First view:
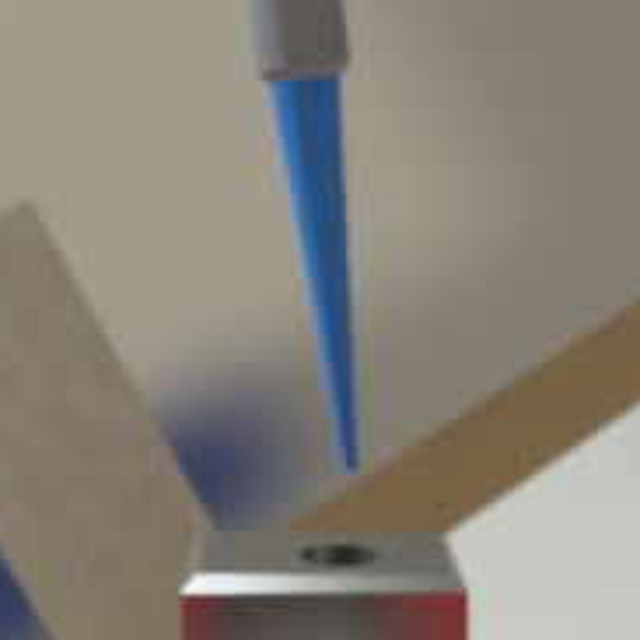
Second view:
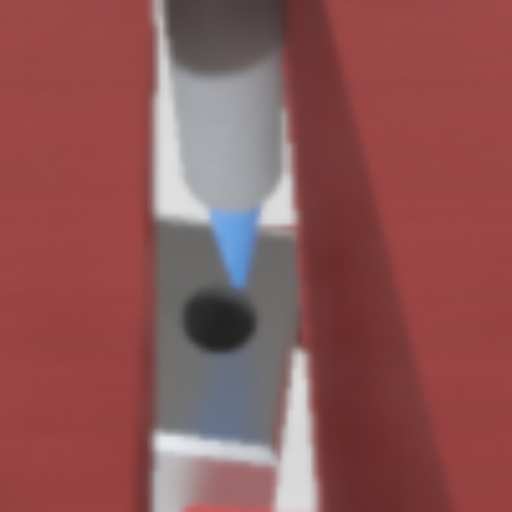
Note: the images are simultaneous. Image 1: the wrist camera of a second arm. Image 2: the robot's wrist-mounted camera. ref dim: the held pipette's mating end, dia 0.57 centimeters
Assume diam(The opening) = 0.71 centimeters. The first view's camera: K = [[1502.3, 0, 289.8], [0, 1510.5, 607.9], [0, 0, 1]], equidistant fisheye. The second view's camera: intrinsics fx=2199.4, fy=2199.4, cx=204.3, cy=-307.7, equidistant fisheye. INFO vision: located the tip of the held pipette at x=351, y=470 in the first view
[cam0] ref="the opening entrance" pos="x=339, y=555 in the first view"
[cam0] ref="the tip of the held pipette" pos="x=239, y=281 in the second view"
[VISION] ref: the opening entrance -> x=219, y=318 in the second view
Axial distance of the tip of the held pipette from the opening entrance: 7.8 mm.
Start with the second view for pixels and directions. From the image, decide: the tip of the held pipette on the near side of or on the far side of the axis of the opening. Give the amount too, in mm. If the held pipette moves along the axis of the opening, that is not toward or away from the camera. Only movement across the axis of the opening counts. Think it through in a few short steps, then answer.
The second view: tip at x=239, y=281, opening at x=219, y=318
The first view: tip at x=351, y=470, opening at x=339, y=555
Let g be the gap along the axis, d the offset away from the second view's camera, and s the offset to the right in the second view
s ≈ 1.6 mm
In the second view it looks 3.5 mm out along the axis: 0.36 g + 0.93 d - 0.01 s = 3.5
In the first view it looks 7.1 mm out along the axis: 0.97 g + 0.03 d - 0.26 s = 7.1
Solving: g = 7.7 mm, d = 0.8 mm
=> 0.8 mm to the far side
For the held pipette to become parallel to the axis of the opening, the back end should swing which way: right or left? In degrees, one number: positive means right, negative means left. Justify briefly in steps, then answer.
Tip at x=239, y=281
50 mm back along its center line: x=228, y=89
If it were straight, that would be at x=255, y=13
The difference has a component of 23.6 px left
At about 14.39 px/mm, that's 23.6 / 14.39 = 1.6 mm
Its back end leans asin(1.6 / 50) = 2° that way, so its tip points right
=> +2
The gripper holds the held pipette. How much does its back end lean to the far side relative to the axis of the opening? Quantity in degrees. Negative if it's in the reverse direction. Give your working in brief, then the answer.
Tip at x=239, y=281
50 mm back along its center line: x=228, y=89
If it were straight, that would be at x=255, y=13
The difference has a component of 75.3 px to the near side
At about 12.63 px/mm, that's 75.3 / 12.63 = 6.0 mm
Its back end leans asin(6.0 / 50) = 7° that way, so its tip points to the far side
=> -7
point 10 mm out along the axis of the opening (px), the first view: x=340, y=440
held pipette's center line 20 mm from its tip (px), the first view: x=323, y=232
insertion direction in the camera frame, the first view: [0.00, 0.96, 0.29]
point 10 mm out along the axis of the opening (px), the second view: x=221, y=278
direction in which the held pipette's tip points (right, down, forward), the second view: [0.03, 0.51, 0.86]
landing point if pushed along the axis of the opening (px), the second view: x=237, y=312
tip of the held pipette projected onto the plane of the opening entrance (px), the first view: x=350, y=559
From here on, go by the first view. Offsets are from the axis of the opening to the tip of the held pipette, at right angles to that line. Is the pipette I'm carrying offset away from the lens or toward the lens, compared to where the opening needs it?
It's offset toward the lens.
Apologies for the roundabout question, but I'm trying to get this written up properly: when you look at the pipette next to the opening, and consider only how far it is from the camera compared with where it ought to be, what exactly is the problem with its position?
It's too close to the camera
